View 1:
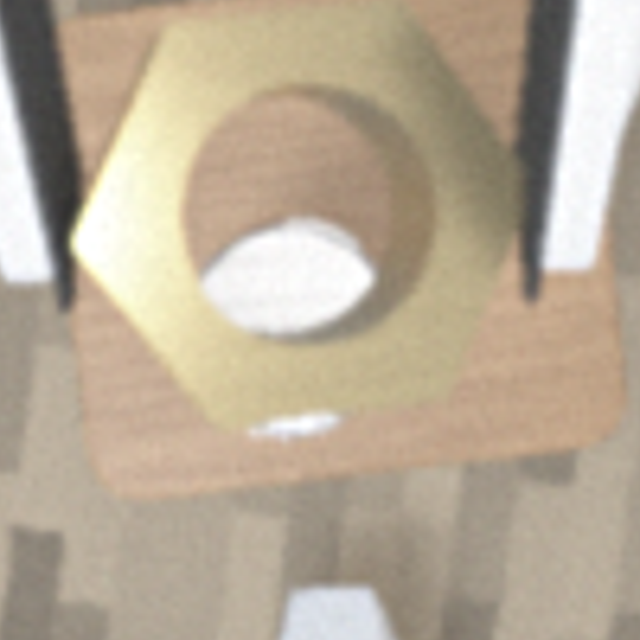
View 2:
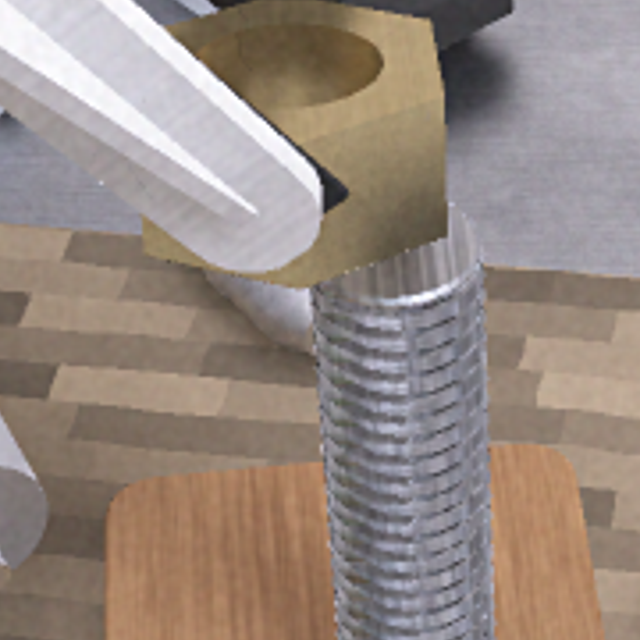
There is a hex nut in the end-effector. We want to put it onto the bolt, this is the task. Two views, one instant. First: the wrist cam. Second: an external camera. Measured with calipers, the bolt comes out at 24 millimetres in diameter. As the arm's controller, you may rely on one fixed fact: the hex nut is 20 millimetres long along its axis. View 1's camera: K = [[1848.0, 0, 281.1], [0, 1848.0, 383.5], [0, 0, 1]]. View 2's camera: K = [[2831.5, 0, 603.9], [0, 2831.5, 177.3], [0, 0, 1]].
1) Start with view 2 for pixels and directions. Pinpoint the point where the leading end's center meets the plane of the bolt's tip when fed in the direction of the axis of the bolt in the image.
(297, 249)

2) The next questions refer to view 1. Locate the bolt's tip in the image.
(288, 331)

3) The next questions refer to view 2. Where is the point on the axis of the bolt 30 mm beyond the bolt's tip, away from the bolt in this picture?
(384, 62)

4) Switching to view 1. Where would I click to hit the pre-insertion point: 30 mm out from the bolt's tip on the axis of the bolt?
(281, 351)

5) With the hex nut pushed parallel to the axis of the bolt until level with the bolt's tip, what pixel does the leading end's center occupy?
(278, 214)

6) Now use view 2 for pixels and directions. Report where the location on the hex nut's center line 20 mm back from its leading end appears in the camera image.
(286, 67)

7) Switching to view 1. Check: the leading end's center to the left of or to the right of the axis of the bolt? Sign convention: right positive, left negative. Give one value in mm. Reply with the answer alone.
-1.1

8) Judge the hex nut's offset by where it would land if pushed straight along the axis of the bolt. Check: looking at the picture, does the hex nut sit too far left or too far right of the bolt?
Too far left

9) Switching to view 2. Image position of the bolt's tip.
(394, 243)

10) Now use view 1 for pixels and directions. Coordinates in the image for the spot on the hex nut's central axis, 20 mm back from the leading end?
(309, 215)

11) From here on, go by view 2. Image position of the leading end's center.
(293, 205)

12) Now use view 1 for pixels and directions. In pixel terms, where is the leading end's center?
(277, 214)

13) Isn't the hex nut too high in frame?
Yes

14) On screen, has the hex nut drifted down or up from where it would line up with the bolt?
Up

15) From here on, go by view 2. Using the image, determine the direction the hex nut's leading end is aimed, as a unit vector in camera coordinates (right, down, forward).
[-0.01, 0.88, 0.48]
